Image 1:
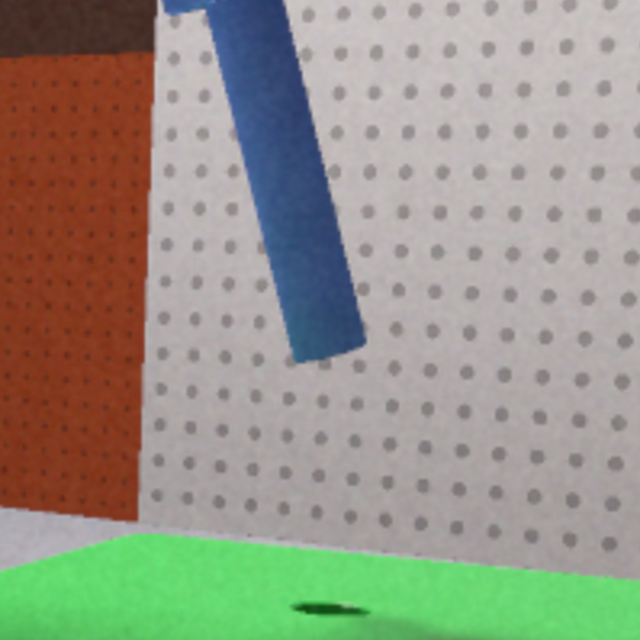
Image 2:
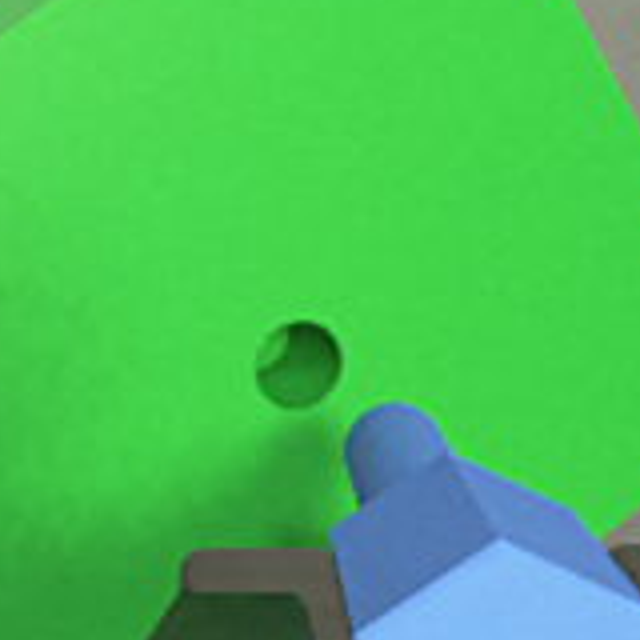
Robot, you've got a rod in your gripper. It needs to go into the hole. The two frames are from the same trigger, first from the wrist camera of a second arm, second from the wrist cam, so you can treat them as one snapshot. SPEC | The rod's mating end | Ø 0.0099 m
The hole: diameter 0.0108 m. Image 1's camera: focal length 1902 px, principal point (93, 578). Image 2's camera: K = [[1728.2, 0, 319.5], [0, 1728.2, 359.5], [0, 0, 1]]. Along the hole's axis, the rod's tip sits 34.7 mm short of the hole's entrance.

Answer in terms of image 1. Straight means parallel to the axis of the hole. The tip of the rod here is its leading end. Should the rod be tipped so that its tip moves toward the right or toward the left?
Its tip should move toward the left.
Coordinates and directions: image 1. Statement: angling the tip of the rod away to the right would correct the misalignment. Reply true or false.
false
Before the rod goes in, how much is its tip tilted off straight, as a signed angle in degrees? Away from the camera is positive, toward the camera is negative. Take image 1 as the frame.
+7°
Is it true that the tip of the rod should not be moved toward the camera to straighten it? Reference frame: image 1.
No
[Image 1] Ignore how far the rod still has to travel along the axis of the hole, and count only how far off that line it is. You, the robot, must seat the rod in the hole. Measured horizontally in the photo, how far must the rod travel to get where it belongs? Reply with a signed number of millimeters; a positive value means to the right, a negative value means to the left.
+2 mm
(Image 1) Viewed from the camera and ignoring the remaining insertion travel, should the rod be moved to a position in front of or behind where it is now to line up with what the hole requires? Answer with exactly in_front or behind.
behind
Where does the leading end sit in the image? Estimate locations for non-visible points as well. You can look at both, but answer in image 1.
(330, 351)
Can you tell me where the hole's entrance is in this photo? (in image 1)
(331, 608)
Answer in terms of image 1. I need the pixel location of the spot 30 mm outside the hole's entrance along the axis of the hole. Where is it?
(343, 387)
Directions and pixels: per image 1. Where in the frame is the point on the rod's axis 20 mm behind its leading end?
(293, 203)
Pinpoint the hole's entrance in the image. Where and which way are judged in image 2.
(300, 367)
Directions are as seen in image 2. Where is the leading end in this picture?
(393, 451)
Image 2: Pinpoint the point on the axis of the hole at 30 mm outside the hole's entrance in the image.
(397, 437)
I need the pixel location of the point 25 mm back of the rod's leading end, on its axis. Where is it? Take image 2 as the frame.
(420, 512)
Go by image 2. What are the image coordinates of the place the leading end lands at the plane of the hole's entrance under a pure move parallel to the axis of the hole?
(280, 367)
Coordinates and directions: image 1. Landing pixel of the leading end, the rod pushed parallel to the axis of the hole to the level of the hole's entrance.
(316, 609)
